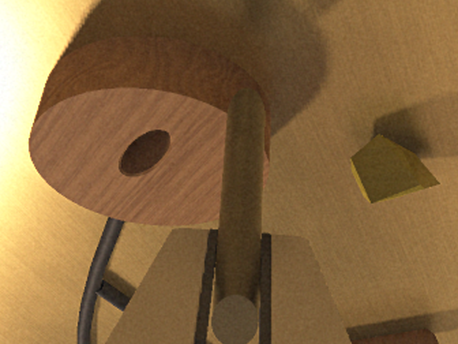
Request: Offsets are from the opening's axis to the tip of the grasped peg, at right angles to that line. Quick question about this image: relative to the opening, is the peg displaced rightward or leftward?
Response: It's displaced rightward.

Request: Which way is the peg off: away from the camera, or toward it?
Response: toward

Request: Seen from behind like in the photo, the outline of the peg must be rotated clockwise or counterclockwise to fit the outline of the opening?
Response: clockwise
